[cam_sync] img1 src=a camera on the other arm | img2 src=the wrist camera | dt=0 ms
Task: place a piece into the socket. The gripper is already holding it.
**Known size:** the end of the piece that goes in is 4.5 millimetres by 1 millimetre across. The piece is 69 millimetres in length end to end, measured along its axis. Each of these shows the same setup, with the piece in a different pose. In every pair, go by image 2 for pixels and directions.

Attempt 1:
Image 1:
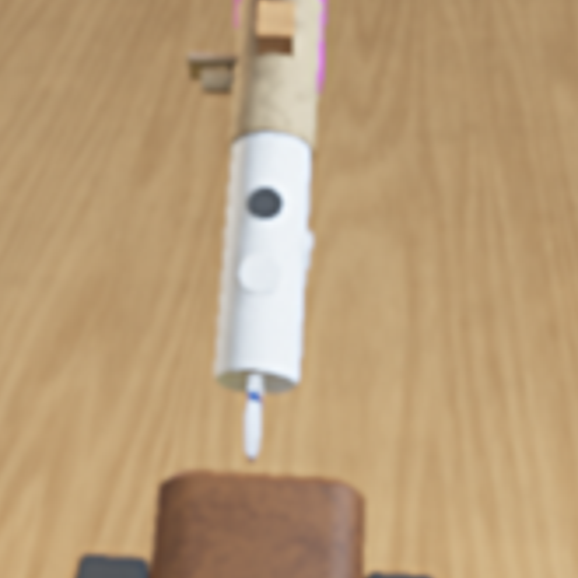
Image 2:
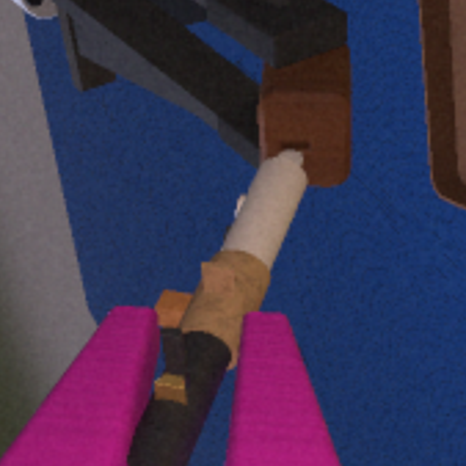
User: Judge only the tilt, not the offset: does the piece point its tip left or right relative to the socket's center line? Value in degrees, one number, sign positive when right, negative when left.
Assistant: 12.4

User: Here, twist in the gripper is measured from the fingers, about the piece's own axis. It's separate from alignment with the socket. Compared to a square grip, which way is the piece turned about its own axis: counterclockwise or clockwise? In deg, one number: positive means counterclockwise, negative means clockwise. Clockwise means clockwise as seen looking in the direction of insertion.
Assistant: 1.4

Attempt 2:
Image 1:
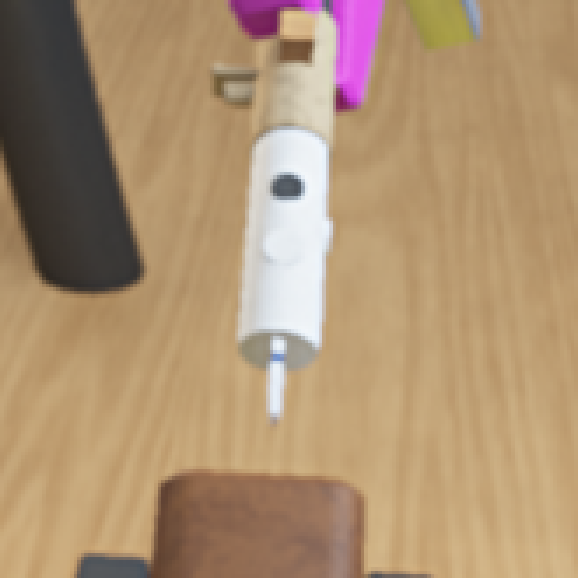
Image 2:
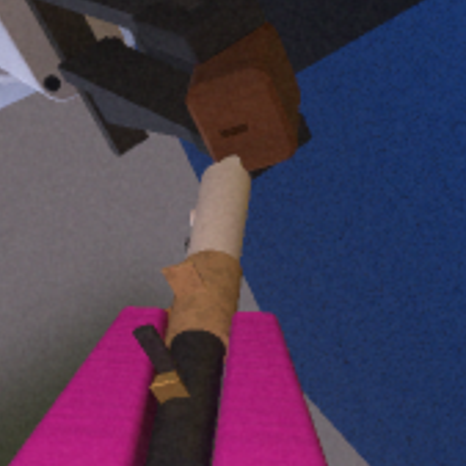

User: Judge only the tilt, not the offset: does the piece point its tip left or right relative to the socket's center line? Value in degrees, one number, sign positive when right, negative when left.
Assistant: 0.0

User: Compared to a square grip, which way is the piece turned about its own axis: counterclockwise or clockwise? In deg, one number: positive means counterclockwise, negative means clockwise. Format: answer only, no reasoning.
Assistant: 21.8

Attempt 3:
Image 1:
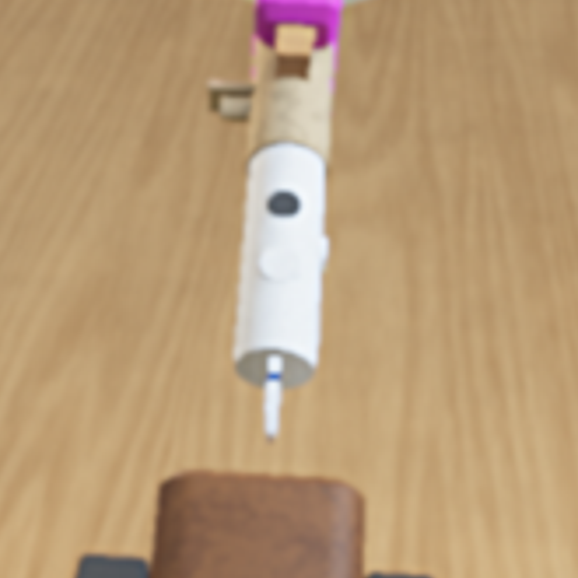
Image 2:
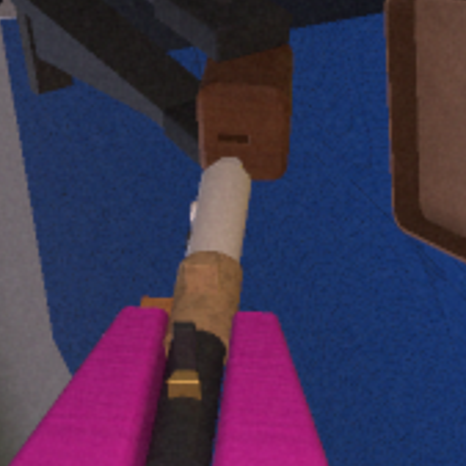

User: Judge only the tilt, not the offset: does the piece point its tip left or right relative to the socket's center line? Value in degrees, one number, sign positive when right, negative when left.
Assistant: 0.0

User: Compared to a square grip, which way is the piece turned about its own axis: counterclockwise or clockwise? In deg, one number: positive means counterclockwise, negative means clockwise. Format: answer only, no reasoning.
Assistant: 0.0

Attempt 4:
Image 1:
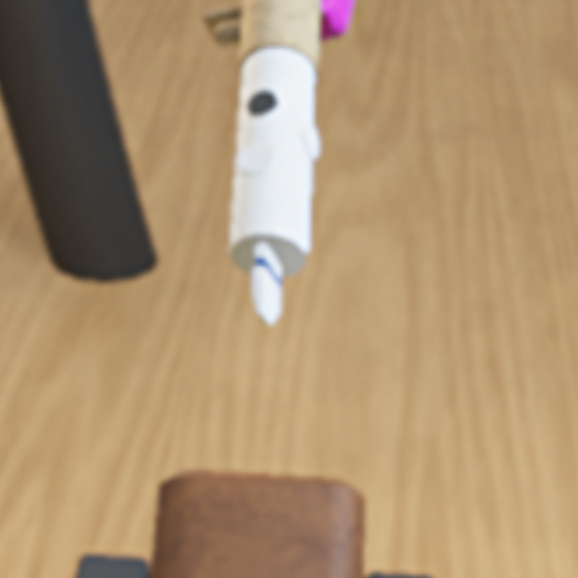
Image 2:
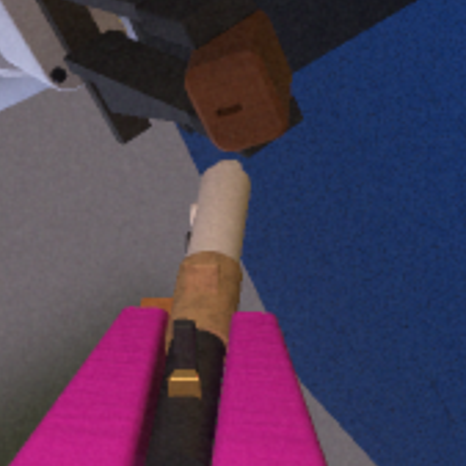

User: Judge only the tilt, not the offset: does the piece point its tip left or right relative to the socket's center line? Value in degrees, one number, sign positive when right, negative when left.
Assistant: 0.0

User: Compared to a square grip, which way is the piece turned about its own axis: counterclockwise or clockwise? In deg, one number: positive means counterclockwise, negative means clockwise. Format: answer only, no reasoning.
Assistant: 0.0

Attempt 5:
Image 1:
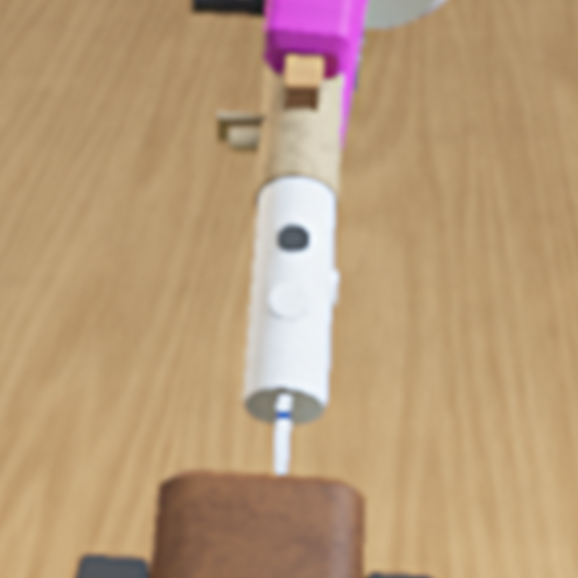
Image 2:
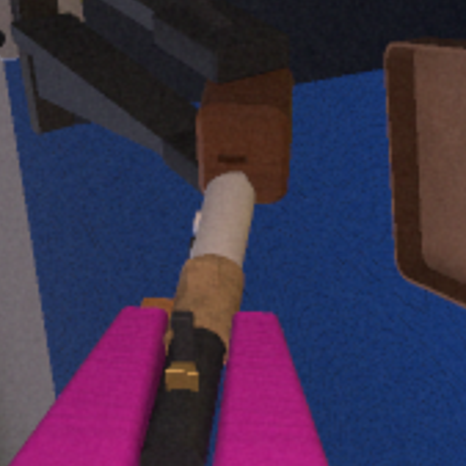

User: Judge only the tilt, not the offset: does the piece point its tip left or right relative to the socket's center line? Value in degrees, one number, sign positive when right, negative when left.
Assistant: 1.0

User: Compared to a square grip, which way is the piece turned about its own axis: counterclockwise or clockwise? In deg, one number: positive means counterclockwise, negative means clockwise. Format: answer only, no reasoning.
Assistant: 0.0
